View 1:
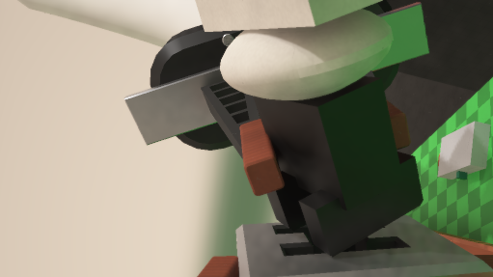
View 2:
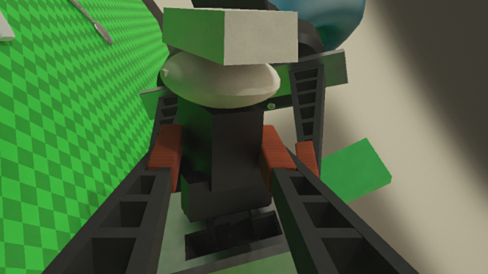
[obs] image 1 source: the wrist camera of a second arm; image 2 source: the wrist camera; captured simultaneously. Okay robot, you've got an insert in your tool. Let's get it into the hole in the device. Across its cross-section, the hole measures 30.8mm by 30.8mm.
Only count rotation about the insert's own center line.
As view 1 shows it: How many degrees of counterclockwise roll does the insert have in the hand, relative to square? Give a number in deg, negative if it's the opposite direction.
21

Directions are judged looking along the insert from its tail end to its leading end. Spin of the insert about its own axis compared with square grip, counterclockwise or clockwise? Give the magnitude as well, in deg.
Counterclockwise, 21 degrees

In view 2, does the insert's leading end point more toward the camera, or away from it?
Away

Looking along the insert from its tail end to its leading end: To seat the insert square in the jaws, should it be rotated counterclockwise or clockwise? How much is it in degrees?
Clockwise, 21 degrees

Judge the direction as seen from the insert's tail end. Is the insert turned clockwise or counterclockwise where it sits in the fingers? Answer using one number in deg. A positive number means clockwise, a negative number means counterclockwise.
-21
